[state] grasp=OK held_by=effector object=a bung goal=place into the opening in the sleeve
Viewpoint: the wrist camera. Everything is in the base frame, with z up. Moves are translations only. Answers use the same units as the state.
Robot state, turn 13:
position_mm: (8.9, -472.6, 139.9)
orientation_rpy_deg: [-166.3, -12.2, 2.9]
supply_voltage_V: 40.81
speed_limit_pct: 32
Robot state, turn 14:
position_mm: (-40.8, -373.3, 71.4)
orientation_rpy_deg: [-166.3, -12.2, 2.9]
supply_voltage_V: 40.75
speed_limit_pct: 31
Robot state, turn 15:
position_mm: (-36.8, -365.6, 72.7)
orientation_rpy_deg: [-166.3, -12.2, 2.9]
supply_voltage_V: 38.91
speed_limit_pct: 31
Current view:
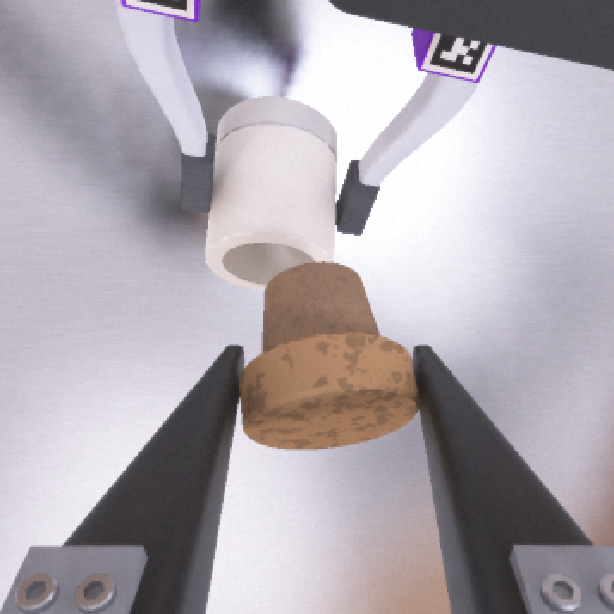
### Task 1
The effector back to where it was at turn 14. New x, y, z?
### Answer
(-40.8, -373.3, 71.4)
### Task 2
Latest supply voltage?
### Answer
38.91 V
